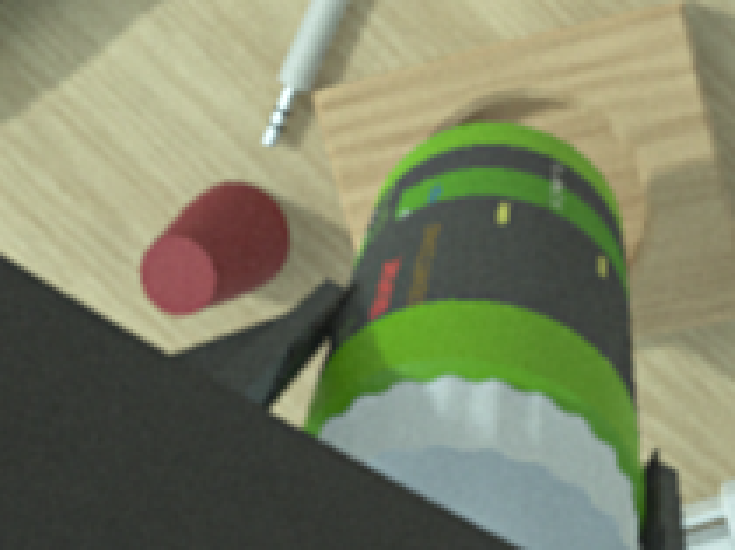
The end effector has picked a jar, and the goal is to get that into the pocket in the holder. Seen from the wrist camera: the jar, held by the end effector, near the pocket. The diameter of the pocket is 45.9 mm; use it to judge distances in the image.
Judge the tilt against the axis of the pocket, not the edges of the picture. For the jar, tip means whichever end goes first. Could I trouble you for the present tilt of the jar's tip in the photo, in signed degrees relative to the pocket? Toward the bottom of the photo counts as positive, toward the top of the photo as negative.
-15°

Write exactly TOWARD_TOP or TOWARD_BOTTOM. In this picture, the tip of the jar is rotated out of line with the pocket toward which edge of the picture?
TOWARD_TOP

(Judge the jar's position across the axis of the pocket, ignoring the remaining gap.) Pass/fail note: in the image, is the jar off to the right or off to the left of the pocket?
Off to the left

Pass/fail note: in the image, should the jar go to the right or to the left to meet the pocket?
To the right

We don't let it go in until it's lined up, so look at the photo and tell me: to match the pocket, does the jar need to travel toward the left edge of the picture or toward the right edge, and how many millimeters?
Toward the right edge, 2 mm

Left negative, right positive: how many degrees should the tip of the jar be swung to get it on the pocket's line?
3°

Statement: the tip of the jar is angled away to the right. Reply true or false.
false

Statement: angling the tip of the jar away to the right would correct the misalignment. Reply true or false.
true

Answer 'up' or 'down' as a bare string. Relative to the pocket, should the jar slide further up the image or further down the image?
down

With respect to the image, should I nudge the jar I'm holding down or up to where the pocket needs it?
down

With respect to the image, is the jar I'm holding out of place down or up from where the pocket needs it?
up
